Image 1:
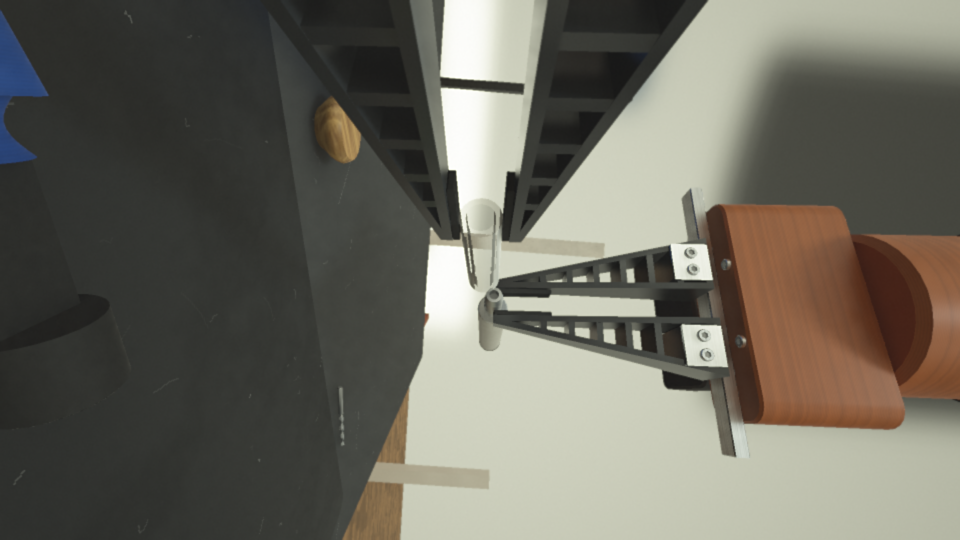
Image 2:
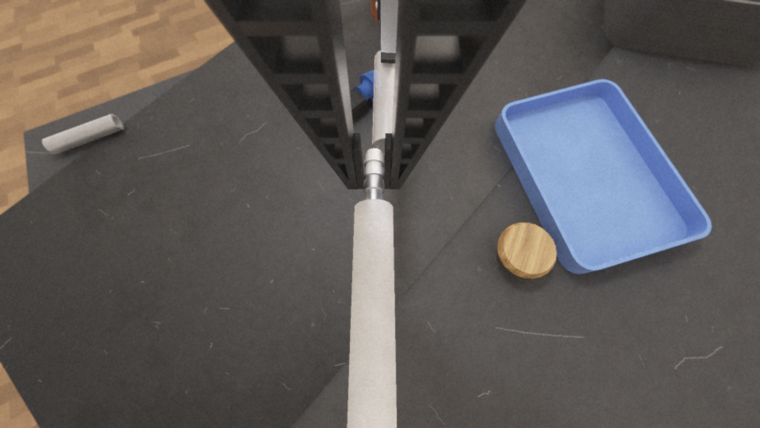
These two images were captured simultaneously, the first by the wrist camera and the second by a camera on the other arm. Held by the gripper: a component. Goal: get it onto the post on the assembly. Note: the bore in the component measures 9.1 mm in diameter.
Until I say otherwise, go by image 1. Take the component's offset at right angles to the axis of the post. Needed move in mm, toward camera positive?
5.4 mm
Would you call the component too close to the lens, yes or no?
No
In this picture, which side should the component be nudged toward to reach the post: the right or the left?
It should be nudged toward the right.
